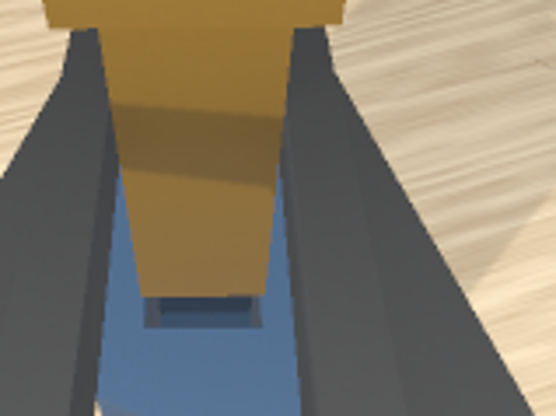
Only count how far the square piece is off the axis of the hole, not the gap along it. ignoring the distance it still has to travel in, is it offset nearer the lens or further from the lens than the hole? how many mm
nearer the lens, 2.4 mm
